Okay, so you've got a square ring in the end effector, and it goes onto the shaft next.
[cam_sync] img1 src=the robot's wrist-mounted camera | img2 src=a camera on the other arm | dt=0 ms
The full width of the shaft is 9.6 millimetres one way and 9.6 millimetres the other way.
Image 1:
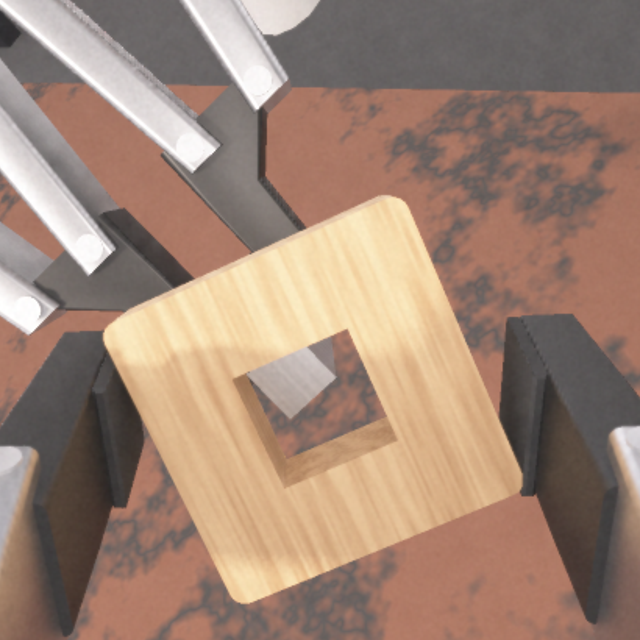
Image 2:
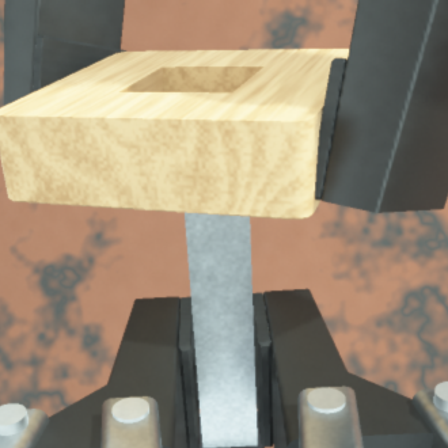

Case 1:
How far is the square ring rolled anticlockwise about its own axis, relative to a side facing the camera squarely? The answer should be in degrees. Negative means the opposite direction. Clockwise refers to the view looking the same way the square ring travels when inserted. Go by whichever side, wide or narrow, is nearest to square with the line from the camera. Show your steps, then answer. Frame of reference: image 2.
Across its leading end, its midline runs from (74,154) to (341,164)
Square to the camera, that would run from (59,169) to (341,149)
So it's rolled about 20° clockwise
Answer: -20
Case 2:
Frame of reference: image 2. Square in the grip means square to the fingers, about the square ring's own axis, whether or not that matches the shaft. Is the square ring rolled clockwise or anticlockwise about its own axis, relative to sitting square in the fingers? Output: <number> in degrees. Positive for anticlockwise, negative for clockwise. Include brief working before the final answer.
Across its leading end, its midline runs from (74,154) to (341,164)
Square in the fingers, that would run from (104,140) to (319,183)
So it's rolled about 22° anticlockwise
Answer: 22
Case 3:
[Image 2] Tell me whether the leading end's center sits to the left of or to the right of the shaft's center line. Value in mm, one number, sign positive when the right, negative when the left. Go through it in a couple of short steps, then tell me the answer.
Leading end at (199,159), shaft at (216,194)
Gap along the axis ≈ 4.7 mm
Pushed straight on, it lands at (201,188)
Its miss has a component of 14.3 px to the left
Scale that way ≈ 6.48 px/mm
Offset = 14.3 / 6.48 = 2.2 mm
Answer: -2.2
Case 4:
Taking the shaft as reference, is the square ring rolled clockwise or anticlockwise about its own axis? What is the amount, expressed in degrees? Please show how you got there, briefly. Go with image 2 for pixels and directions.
Across its leading end, its midline runs from (74,154) to (341,164)
Matched to the shaft, that would run from (60,168) to (341,149)
So it's rolled about 19° clockwise
Answer: 19° clockwise
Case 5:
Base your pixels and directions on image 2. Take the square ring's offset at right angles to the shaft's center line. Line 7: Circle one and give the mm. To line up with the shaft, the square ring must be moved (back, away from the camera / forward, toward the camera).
Forward, toward the camera, 2.9 mm
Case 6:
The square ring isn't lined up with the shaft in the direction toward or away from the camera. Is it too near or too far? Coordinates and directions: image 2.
Too far
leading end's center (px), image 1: (314,387)
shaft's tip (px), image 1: (291,376)
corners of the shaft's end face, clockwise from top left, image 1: (246,374), (292,332), (336,377), (290,419)
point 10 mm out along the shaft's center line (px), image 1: (289,393)
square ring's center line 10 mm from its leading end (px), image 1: (315,405)
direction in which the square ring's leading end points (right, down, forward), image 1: [0.03, -0.18, 0.98]
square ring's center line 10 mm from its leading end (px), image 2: (195,92)
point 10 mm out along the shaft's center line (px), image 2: (212,129)
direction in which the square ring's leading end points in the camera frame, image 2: [0.07, 0.87, 0.49]
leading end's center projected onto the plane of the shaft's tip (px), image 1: (314,379)
